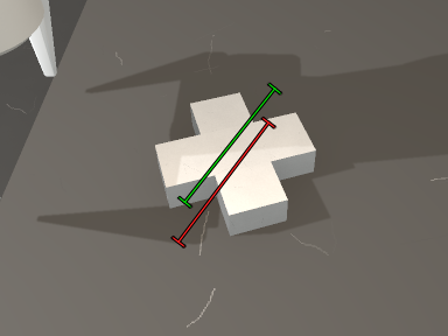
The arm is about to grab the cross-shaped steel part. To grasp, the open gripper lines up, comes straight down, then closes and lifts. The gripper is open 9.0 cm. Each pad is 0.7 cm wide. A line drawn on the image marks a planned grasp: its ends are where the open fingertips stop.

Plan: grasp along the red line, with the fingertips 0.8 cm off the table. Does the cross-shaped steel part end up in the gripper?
Yes.
